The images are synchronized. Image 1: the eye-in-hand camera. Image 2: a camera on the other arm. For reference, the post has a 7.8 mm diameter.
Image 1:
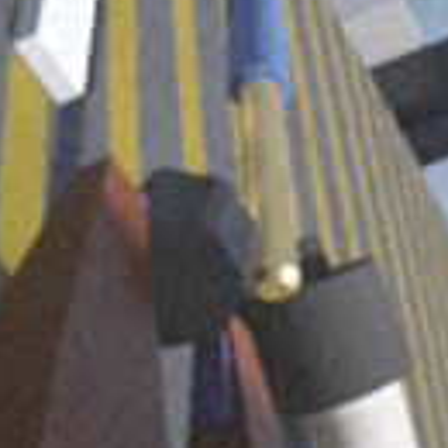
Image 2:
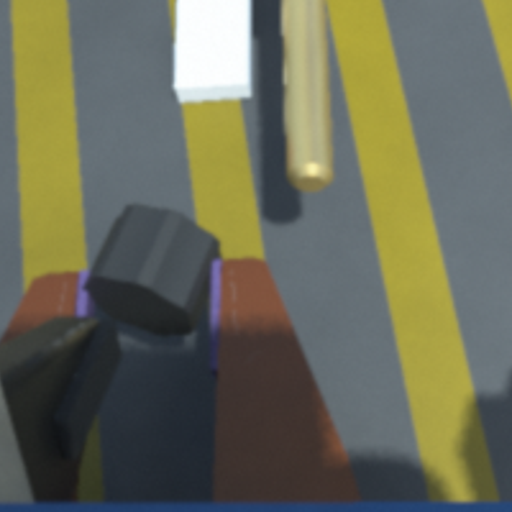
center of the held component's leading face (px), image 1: (185,230)
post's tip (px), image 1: (274,289)
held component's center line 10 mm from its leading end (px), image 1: (173,267)
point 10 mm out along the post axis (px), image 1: (278,342)
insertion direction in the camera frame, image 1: [0.01, -0.62, 0.79]
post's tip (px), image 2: (310,183)
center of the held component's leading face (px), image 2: (171,236)
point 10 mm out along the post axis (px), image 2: (312,234)
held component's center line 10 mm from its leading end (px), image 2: (148,286)
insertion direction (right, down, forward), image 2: [-0.10, -0.89, 0.44]
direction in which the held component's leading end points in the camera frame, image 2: [0.25, -0.86, 0.45]
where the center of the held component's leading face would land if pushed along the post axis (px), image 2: (172,203)
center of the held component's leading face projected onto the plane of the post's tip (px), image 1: (185,195)

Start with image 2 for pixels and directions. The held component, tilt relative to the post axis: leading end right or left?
right

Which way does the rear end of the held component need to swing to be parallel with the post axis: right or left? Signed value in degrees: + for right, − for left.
20

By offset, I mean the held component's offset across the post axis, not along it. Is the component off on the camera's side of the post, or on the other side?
the other side

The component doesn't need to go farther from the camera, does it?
No, it doesn't.

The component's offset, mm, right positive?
-23.1 mm

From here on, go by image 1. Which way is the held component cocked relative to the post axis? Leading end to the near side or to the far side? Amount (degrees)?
far side, 19 degrees

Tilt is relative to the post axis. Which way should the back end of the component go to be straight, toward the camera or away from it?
Away from the camera, by 19°.
